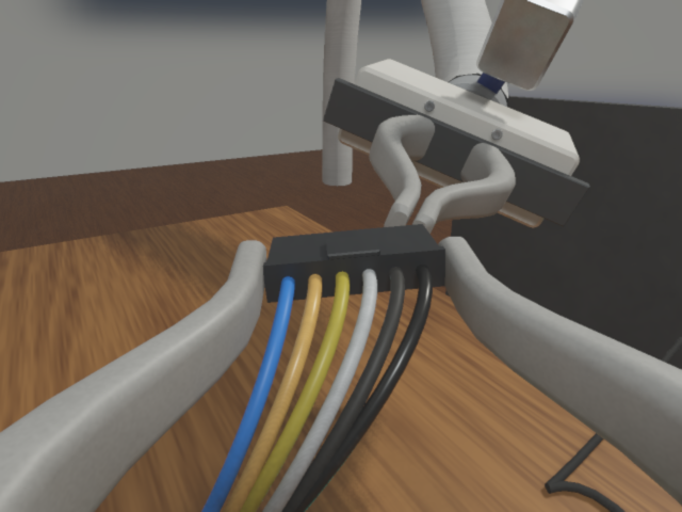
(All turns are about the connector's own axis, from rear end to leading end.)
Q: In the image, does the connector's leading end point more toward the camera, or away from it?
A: Away
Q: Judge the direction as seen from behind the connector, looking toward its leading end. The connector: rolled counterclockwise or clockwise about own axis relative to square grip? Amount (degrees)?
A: Counterclockwise, 4.3 degrees
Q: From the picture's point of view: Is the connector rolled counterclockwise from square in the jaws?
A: Yes
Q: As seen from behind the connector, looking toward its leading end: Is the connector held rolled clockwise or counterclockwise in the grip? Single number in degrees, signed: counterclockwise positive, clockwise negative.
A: +4.3
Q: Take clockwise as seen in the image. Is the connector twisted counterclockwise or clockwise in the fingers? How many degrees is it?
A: Counterclockwise, 4.3 degrees
